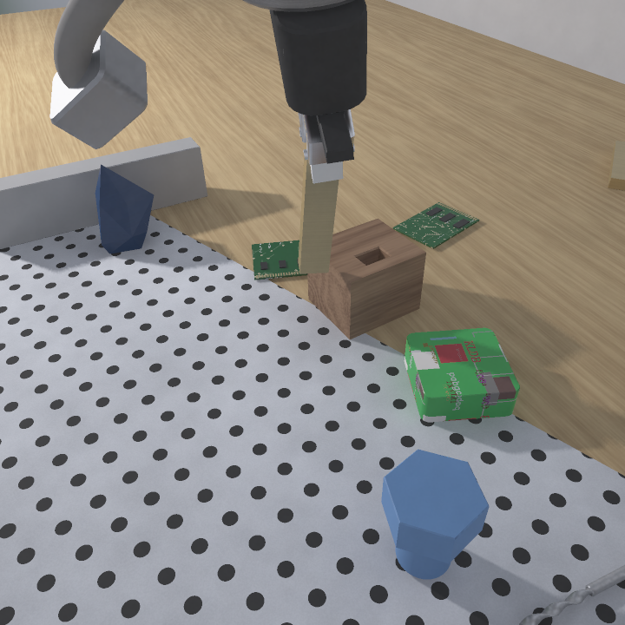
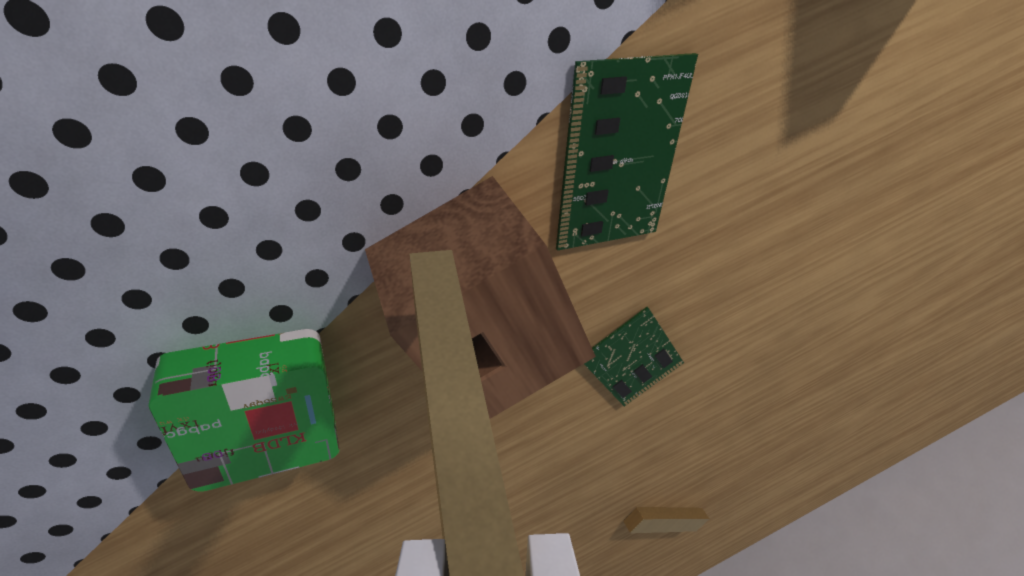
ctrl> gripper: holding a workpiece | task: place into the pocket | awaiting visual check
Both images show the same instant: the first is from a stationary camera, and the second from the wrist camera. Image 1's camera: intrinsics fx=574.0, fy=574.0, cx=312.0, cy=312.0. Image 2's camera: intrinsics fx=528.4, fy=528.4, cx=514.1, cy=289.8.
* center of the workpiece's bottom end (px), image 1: [313, 267]
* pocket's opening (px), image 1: [372, 255]
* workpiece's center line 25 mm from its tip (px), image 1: [315, 235]
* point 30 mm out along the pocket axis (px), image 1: [375, 213]
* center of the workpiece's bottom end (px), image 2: [432, 277]
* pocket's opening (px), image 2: [477, 360]
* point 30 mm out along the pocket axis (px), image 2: [510, 434]
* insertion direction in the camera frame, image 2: [-0.36, -0.59, 0.72]
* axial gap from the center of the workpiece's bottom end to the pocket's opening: 0.47 cm
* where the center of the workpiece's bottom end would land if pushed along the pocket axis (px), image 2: [427, 267]
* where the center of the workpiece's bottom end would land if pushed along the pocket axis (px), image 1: [313, 273]
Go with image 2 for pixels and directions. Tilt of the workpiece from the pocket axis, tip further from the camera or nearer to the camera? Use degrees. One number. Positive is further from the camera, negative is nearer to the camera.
-1
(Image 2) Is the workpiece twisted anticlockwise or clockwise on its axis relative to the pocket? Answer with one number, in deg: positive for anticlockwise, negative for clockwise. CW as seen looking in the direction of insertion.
-24
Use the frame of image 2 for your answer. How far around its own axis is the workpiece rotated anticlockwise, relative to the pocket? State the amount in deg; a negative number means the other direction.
-24
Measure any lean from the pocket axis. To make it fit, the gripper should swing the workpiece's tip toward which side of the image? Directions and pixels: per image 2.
Left
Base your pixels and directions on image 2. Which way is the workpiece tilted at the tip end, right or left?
Right
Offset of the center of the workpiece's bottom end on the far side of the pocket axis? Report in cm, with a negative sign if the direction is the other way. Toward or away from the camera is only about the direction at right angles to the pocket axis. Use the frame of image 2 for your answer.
-4.20
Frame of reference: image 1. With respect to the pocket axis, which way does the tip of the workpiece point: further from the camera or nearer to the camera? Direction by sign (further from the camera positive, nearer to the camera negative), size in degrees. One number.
8
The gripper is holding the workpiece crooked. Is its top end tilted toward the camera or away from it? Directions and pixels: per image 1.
toward
